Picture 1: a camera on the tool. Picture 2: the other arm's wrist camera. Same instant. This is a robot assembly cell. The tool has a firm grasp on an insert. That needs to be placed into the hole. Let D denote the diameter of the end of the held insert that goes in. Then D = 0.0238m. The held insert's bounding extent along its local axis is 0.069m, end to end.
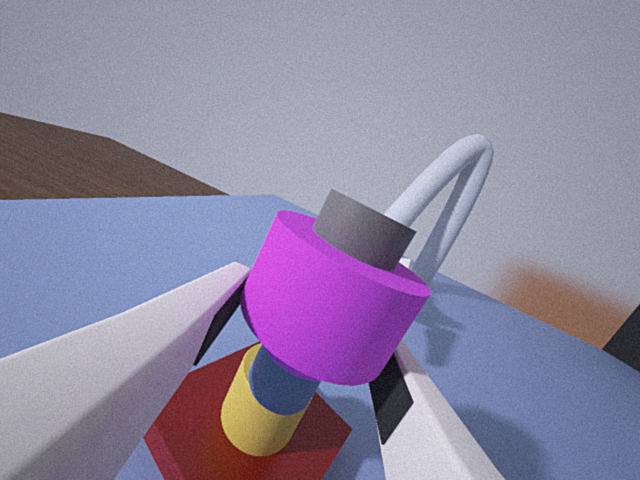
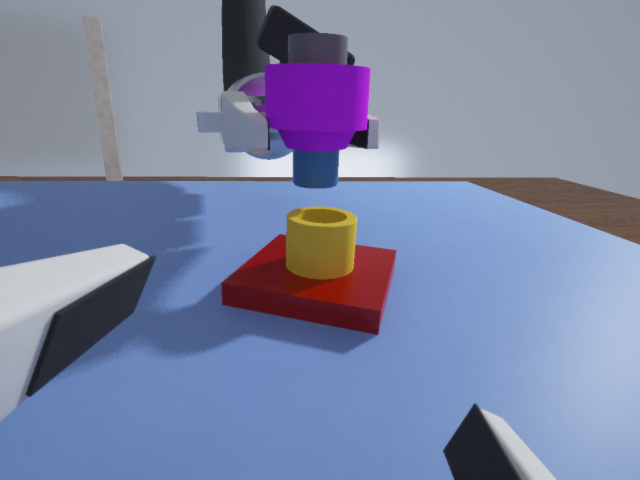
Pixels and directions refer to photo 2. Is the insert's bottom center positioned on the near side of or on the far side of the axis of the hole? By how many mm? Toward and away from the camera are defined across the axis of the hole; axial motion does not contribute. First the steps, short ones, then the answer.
Photo 2: bottom at (315, 183), hole at (322, 215)
Photo 1: bottom at (279, 383), hole at (281, 370)
Let g be the gap along the axis, d the offset away from photo 2's camera, and s the offset to the right in photo 2
s ≈ -4.1 mm
In photo 2 it looks 16.4 mm out along the axis: 0.96 g + 0.28 d = 16.4
In photo 1 it looks -3.8 mm out along the axis: 0.76 g - 0.65 d + 0.08 s = -3.8
Solving: g = 11.6 mm, d = 18.9 mm
Answer: far side, 18.9 mm
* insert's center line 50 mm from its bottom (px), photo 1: (344, 262)
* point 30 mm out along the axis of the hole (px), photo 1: (308, 314)
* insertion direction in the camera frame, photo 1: [-0.42, 0.88, 0.21]
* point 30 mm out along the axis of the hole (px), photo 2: (324, 153)
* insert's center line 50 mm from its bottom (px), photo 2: (317, 80)
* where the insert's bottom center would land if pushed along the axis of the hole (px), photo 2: (314, 205)
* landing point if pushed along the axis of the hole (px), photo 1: (267, 407)
